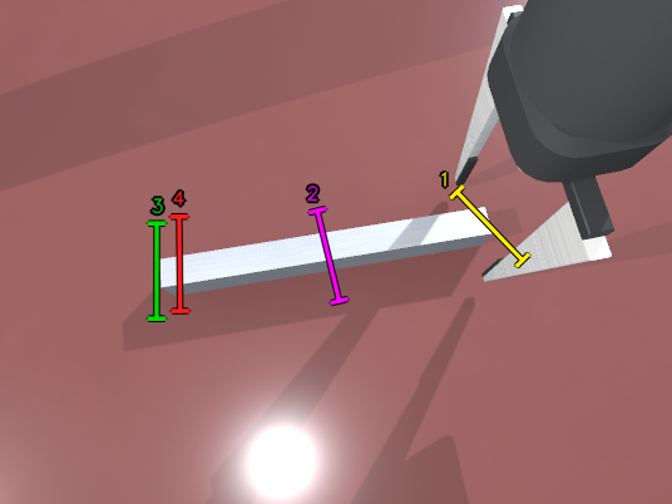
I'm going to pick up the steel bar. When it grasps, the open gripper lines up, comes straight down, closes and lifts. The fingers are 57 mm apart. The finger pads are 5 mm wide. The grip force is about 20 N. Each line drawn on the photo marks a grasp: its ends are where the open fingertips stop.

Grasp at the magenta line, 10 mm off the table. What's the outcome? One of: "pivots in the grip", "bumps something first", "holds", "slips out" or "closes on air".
holds
